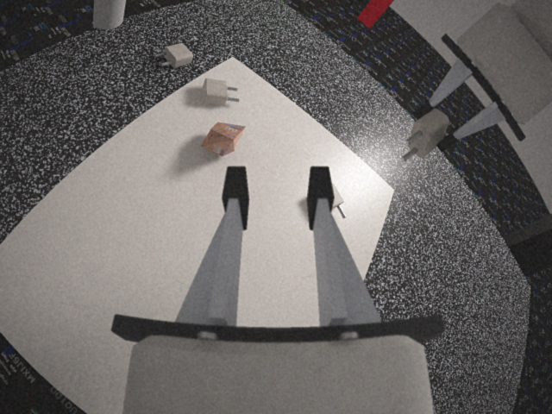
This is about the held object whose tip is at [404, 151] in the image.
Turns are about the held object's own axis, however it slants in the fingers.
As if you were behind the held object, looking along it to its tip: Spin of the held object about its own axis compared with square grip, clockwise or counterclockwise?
Clockwise
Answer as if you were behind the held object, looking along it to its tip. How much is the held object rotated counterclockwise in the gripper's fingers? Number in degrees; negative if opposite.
-24
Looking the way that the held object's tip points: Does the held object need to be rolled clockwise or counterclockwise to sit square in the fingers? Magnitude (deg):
Counterclockwise, 24 deg
